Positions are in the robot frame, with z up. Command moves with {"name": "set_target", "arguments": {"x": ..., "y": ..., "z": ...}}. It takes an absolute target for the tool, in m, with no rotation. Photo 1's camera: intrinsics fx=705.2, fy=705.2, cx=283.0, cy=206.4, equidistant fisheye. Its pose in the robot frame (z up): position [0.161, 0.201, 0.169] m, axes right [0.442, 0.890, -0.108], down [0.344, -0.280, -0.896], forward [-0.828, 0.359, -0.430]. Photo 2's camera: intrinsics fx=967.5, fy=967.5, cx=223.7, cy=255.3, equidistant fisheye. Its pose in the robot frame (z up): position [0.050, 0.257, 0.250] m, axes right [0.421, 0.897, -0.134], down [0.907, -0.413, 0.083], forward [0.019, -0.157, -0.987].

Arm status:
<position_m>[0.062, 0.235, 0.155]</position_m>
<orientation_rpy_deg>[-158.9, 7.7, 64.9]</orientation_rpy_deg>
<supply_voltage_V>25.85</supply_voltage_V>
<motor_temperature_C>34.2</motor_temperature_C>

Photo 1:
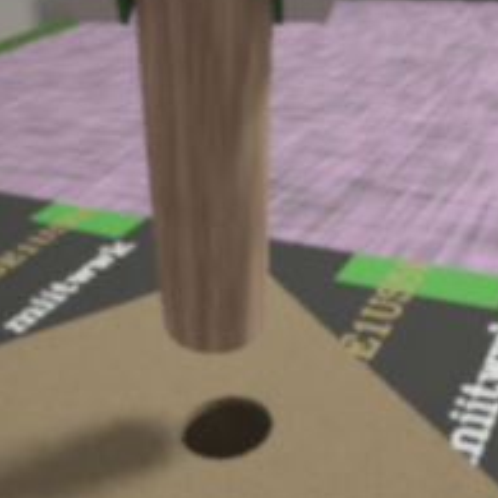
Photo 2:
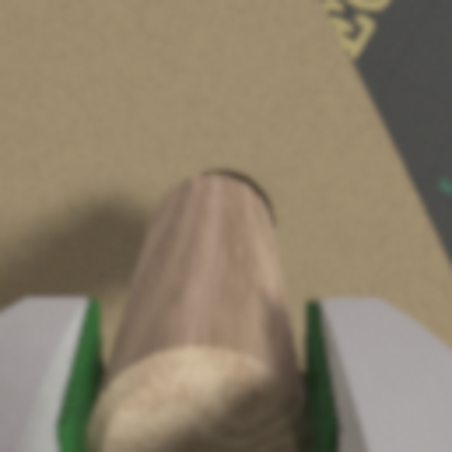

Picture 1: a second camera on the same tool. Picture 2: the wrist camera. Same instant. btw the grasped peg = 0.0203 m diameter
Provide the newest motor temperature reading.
34.2 C
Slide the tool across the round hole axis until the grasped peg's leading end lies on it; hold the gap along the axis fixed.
{"name": "set_target", "arguments": {"x": 0.061, "y": 0.233, "z": 0.155}}
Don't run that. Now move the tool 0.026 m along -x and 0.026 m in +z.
{"name": "set_target", "arguments": {"x": 0.036, "y": 0.235, "z": 0.181}}
